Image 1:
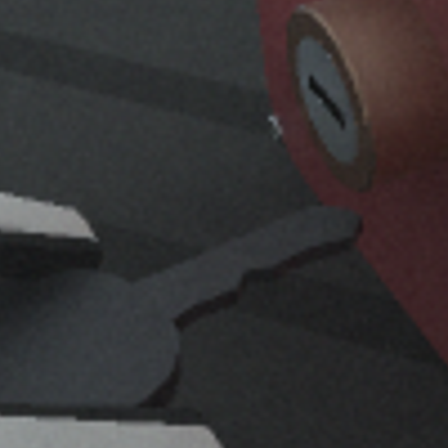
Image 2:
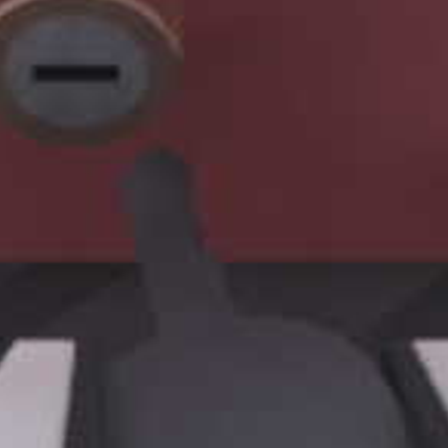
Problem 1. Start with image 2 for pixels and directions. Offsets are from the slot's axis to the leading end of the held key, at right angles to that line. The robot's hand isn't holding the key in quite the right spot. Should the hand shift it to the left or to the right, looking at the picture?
It should shift it to the left.
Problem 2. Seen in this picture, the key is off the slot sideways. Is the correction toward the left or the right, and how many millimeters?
Toward the left, 7.9 mm
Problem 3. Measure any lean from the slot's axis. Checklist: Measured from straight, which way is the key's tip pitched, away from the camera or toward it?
The tip is pitched 5° away from the camera.
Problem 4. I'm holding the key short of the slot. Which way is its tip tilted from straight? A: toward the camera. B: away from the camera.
B
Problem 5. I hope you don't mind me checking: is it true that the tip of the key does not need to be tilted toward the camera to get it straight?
No
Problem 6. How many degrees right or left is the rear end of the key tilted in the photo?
10° right.
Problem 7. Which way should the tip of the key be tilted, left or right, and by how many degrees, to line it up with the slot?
Right, 10 degrees
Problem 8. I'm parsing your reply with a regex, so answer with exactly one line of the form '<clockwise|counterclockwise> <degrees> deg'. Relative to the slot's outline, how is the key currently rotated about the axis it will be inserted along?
counterclockwise 6 deg
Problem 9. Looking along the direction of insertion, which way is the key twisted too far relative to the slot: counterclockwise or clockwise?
counterclockwise
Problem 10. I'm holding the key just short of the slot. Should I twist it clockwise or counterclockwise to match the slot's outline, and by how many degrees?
Clockwise, 6 degrees.
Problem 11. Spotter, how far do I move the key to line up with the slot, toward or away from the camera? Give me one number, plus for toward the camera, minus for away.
+10.1 mm
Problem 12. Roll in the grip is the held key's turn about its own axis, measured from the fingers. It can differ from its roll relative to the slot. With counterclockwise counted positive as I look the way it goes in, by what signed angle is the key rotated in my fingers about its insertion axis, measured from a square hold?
7°
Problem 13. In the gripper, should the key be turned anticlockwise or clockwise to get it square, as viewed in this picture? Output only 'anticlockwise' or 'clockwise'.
clockwise
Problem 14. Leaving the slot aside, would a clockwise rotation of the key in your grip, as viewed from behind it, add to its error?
No
